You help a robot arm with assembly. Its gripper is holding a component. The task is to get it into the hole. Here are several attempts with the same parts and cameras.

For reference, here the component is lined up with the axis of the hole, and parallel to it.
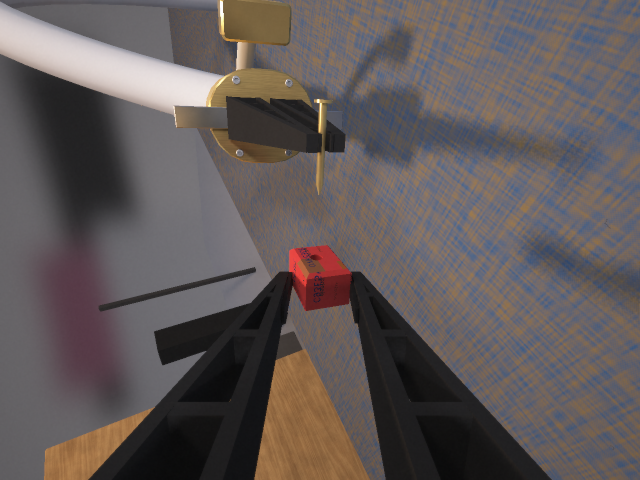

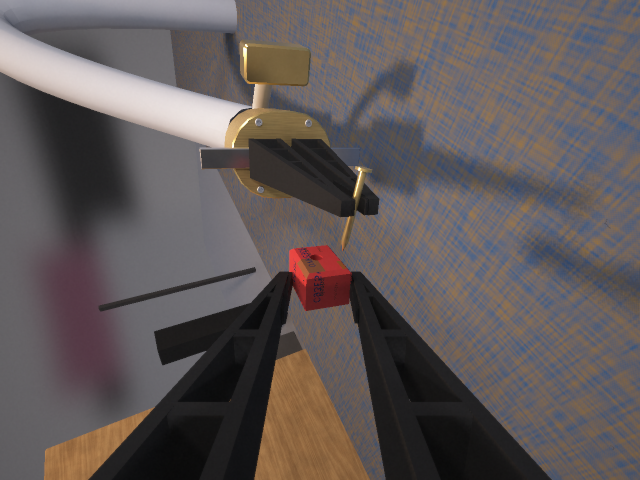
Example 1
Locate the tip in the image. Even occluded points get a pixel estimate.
(342, 251)

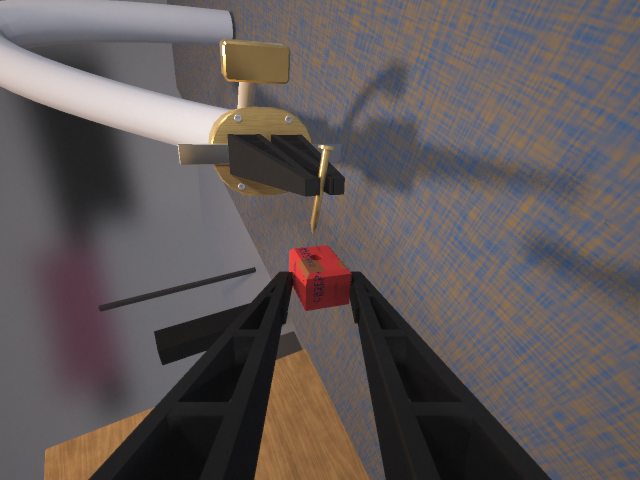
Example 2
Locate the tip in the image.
(312, 234)

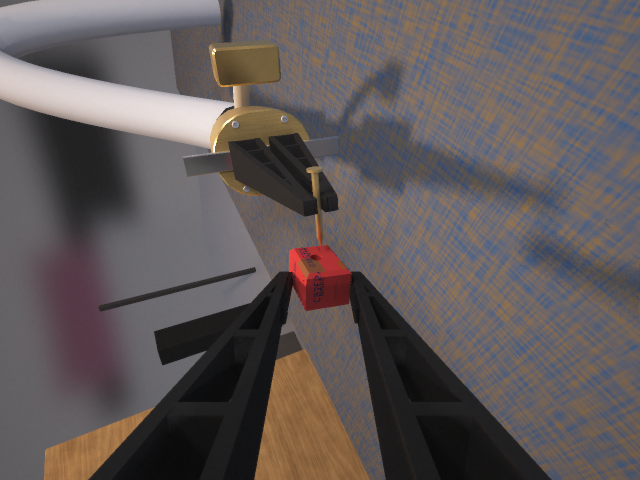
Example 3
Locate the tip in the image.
(320, 245)

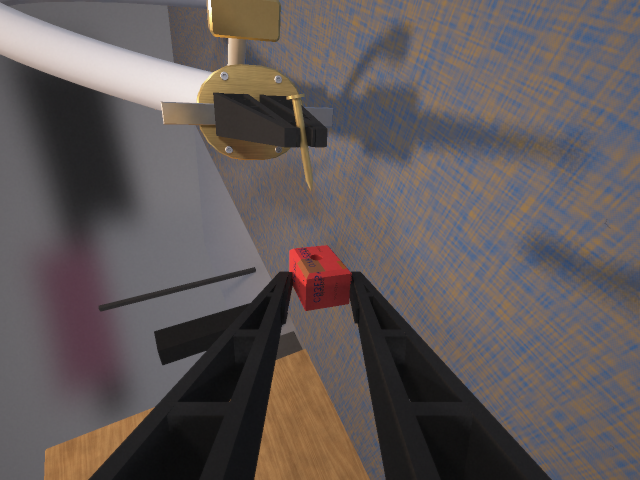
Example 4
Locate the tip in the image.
(311, 190)

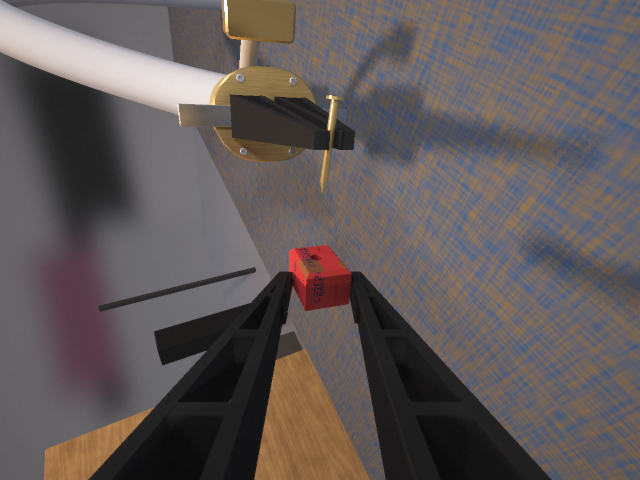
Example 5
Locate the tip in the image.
(322, 192)

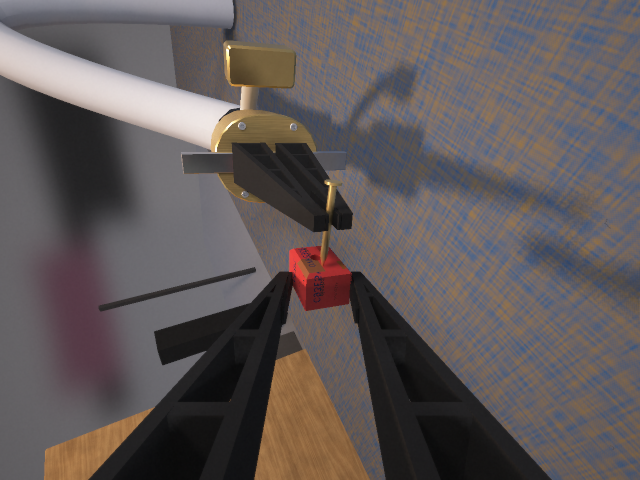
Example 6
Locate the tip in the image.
(322, 266)

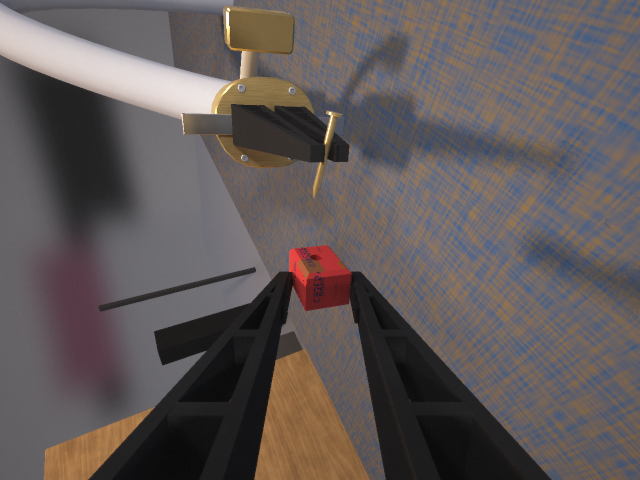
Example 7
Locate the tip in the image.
(313, 198)
